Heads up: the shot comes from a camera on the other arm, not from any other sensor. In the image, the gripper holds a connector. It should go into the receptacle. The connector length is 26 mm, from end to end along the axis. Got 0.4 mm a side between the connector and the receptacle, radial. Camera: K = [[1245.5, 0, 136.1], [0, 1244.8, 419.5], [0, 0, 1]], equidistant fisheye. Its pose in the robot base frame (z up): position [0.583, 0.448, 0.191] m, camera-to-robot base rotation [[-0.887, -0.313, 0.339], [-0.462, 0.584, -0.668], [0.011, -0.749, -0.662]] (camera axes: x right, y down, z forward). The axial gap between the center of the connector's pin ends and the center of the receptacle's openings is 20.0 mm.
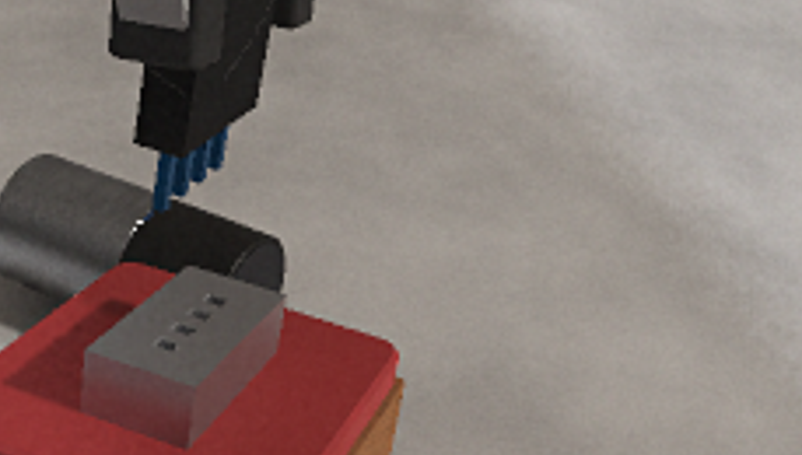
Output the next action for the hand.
Swing the connector's tail end 2° left and 3° away from the camera, pivoting on its tip. Move the connector 3 mm right and 4 mm away from the camera. Then guide it straight in.
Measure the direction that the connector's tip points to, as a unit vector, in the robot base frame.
[0.05, 0.14, -0.99]
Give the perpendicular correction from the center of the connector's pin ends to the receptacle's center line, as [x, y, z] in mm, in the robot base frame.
[-0.8, -4.7, -0.9]
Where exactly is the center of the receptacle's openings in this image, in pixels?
[191, 320]
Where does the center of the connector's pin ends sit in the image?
[188, 186]
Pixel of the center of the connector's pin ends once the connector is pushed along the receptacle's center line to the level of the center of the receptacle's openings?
[170, 333]
